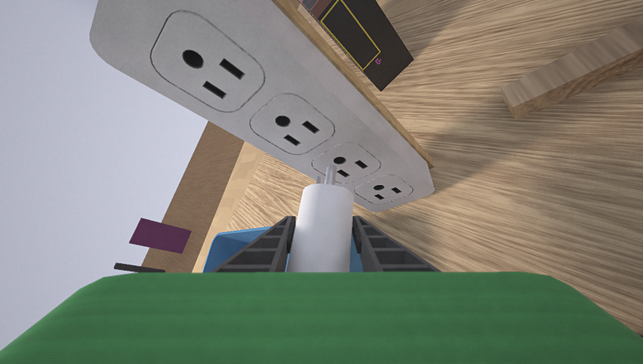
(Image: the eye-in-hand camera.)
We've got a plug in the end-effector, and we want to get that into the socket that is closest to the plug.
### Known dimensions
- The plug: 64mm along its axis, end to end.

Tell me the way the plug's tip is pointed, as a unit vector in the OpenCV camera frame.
[0.13, -0.80, 0.59]
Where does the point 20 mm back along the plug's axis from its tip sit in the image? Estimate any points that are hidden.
[326, 208]
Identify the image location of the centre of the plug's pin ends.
[331, 174]
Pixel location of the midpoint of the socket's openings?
[346, 165]
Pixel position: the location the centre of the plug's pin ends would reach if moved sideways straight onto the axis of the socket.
[347, 181]
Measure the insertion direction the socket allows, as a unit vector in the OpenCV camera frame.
[-0.01, -0.85, 0.53]
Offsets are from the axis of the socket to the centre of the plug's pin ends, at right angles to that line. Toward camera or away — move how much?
7.2 mm away from the camera.
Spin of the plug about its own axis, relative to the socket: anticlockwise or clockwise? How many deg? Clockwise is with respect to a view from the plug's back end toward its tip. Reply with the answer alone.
Clockwise, 44°
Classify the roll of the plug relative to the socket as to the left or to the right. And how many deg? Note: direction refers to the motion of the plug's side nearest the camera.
Right, 44°
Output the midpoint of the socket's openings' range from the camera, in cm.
13.7 cm
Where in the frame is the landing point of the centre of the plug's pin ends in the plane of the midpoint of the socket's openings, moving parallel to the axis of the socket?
[330, 158]
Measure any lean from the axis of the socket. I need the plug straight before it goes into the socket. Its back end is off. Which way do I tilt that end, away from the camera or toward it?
Away from the camera.
